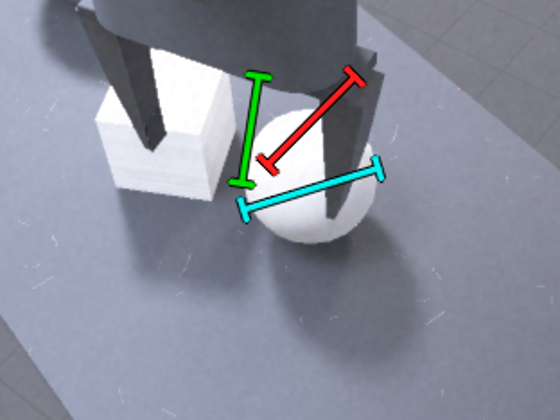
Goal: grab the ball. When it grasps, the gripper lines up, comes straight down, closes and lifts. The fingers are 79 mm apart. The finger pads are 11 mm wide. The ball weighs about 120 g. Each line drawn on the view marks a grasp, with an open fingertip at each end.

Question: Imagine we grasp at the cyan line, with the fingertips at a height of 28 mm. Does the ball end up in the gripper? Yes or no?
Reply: Yes
